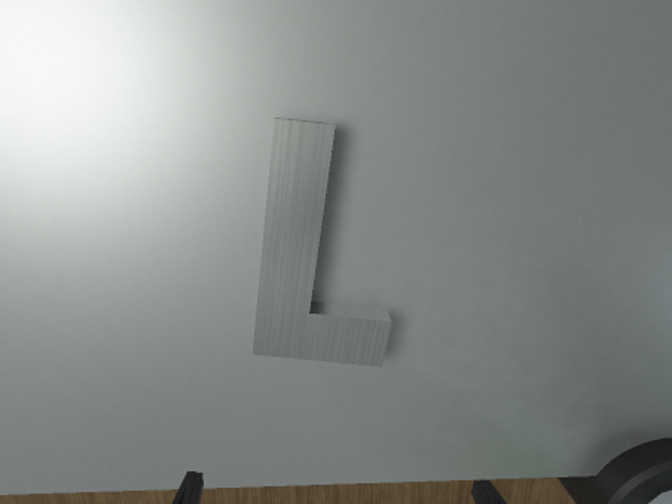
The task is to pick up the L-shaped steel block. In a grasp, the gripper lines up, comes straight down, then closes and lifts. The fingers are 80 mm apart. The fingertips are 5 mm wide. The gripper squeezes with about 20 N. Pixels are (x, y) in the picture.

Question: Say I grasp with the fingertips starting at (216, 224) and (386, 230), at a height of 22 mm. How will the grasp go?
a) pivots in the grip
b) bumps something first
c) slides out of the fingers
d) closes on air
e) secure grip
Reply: d
